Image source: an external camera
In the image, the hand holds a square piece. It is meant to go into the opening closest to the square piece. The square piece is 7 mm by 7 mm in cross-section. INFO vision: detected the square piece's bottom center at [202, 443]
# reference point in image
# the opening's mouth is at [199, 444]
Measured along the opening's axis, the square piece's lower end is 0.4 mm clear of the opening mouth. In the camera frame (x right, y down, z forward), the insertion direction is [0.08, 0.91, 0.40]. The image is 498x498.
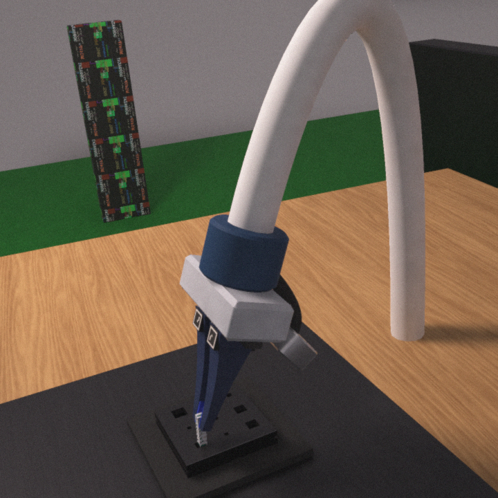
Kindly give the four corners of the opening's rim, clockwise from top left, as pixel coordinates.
[194, 443], [202, 440], [205, 445], [197, 448]
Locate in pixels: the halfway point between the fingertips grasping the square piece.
[201, 424]
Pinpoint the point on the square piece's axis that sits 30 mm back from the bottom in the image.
[199, 416]
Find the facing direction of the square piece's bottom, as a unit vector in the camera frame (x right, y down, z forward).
[0.05, 0.93, 0.36]
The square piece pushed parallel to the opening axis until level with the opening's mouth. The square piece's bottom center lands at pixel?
[202, 443]
